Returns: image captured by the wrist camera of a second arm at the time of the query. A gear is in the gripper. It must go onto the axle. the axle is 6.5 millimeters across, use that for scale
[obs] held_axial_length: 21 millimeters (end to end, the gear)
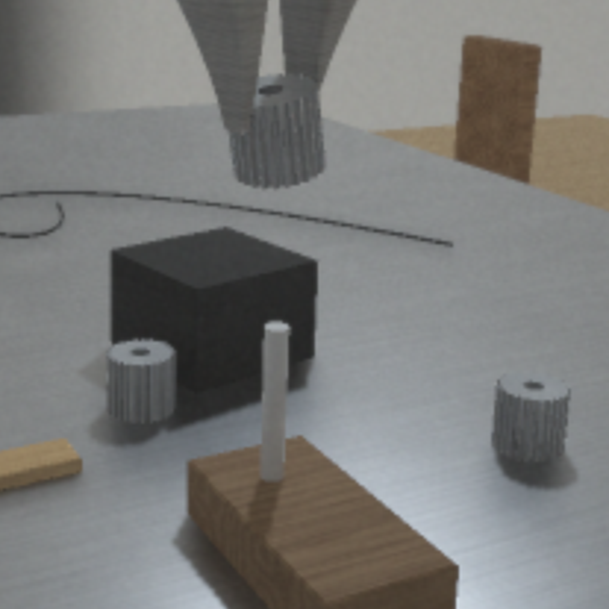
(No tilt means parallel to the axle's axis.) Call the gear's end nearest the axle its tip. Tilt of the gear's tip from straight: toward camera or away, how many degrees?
Away, 11°
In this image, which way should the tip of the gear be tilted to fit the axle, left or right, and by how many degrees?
Left, 7 degrees
